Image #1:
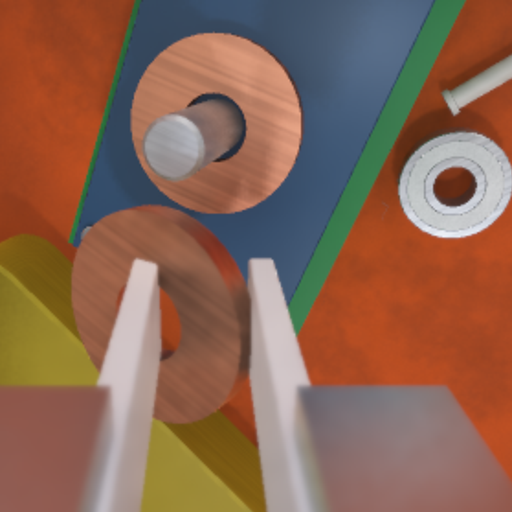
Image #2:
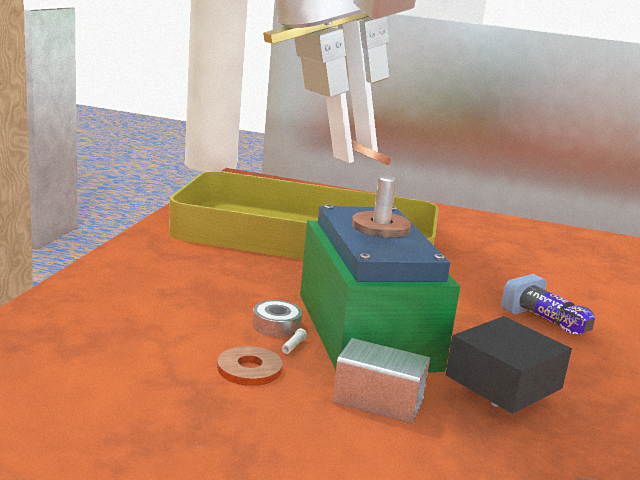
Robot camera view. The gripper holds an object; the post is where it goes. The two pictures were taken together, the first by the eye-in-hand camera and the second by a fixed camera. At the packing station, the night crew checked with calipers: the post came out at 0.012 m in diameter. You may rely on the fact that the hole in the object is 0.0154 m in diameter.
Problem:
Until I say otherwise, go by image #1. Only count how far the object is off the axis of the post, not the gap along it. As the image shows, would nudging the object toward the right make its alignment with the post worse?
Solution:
Yes
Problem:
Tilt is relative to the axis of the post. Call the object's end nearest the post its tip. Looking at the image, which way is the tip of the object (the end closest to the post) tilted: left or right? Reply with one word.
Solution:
right
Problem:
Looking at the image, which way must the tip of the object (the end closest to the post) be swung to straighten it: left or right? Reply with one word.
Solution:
left
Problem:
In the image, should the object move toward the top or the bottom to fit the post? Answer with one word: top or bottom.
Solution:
top
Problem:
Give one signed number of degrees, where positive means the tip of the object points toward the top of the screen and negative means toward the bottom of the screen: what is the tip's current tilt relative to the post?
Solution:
-1.5
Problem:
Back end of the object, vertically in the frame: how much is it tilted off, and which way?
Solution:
1.5°, up
